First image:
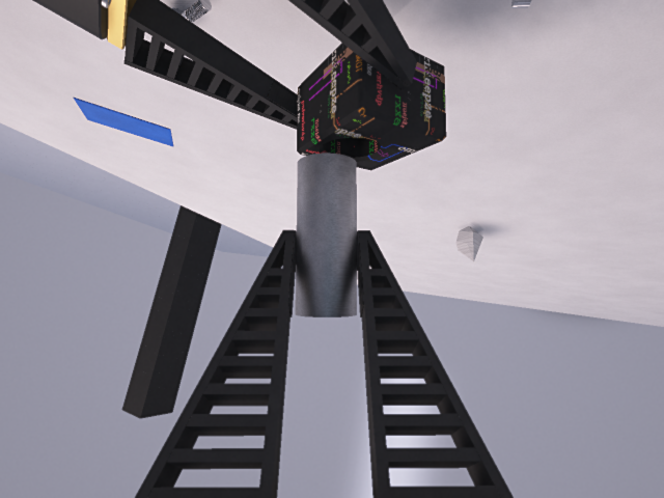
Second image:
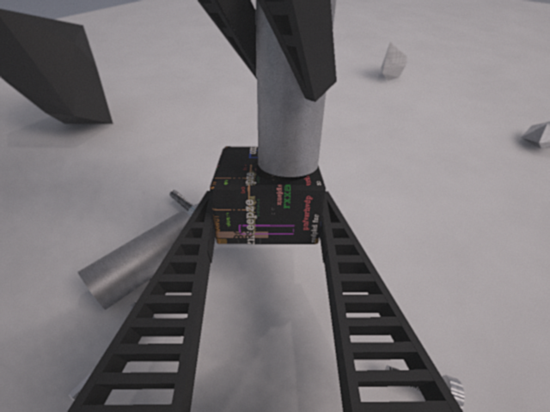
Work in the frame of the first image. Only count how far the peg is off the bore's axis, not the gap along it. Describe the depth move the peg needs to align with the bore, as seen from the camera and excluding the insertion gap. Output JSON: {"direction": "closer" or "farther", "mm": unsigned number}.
{"direction": "farther", "mm": 5}

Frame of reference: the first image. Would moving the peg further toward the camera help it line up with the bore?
No

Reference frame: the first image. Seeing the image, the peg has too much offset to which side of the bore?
The left

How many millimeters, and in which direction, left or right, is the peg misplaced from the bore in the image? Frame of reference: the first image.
11 mm, left
